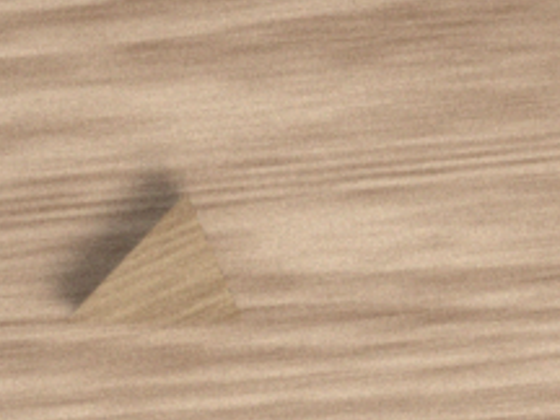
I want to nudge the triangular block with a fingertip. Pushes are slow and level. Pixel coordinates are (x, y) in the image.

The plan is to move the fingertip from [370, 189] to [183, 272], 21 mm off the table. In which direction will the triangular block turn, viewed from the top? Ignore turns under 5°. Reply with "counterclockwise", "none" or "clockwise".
none
